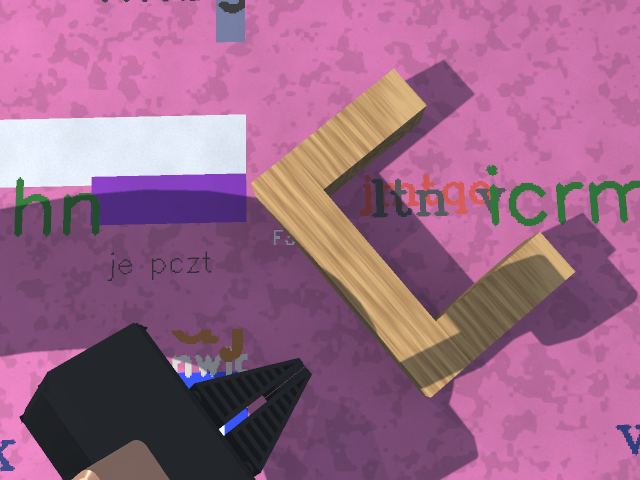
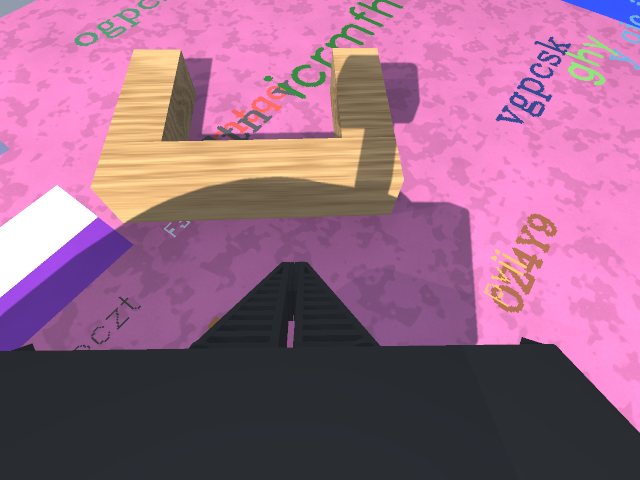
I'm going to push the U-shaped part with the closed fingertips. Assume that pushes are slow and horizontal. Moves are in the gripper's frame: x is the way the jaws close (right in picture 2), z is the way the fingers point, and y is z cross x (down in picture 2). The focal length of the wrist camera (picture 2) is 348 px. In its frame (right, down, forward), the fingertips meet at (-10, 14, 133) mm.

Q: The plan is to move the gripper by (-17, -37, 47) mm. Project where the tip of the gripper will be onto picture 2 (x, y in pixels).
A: (258, 156)

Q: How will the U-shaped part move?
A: It slides along with almost no turn.

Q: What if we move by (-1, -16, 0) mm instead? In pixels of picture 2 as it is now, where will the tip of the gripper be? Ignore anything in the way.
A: (290, 237)

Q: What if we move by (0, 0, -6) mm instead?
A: (294, 284)

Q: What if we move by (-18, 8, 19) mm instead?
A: (255, 271)
